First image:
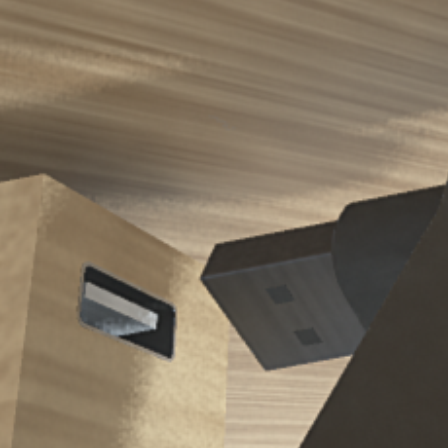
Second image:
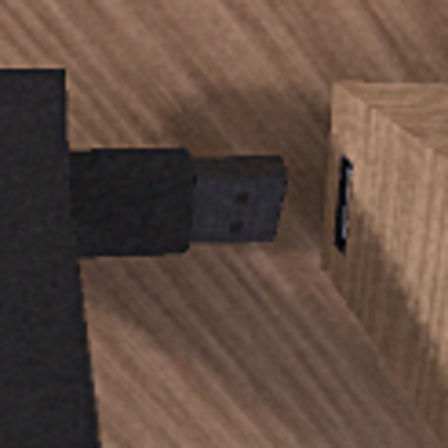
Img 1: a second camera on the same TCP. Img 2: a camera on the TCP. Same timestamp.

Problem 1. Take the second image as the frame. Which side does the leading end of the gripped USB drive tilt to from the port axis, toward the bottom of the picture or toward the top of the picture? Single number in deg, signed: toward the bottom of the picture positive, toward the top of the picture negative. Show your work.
Leading end at (278, 199)
20 mm back along its center line: (125, 203)
If it were straight, that would be at (125, 200)
The difference has a component of 2.5 px toward the bottom of the picture
At about 7.78 px/mm, that's 2.5 / 7.78 = 0.3 mm
Its back end leans asin(0.3 / 20) = 1° that way, so its leading end points toward the top of the picture
Final answer: -1
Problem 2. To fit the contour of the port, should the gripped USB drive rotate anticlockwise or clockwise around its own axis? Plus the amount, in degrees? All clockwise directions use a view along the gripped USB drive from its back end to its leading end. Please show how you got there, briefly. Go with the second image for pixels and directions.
Across its leading end, its midline runs from (275, 187) to (281, 211)
Matched to the port, that would run from (274, 194) to (282, 205)
So it's rolled about 27° clockwise
Final answer: 27° anticlockwise
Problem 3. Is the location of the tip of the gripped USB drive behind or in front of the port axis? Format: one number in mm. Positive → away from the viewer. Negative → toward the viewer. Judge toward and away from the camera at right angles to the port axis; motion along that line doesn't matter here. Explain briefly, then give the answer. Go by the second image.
The second image: leading end at (278, 199), port at (343, 205)
The first image: leading end at (239, 309), port at (130, 314)
Let g be the gap along the axis, d the offset away from the second image's camera, and s the offset downward in the second image
s ≈ -0.9 mm
In the second image it looks 8.5 mm out along the axis: 0.95 g + 0.3 d = 8.5
In the first image it looks 1.4 mm across the axis (down is positive): -1.0 d - 0.09 s = 1.4
Solving: g = 9.4 mm, d = -1.3 mm
Final answer: -1.3
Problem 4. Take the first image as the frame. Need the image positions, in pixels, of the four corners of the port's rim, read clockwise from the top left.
(84, 263), (175, 307), (172, 360), (78, 321)
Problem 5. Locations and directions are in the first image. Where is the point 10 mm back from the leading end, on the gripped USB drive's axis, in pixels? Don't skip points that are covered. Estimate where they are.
(348, 288)
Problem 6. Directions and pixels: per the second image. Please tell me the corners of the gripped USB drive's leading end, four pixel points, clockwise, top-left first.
(282, 154), (289, 178), (274, 243), (268, 218)
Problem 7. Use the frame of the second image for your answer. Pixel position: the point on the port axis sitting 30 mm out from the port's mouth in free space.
(119, 207)
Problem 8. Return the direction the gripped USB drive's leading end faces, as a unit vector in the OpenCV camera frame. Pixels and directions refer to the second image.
[1.00, -0.02, 0.00]
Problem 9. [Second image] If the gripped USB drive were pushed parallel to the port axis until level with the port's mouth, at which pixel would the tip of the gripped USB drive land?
(346, 199)
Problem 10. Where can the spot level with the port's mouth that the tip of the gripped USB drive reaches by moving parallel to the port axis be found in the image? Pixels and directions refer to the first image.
(138, 328)
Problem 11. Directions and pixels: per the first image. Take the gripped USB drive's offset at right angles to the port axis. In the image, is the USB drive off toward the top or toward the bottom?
Bottom
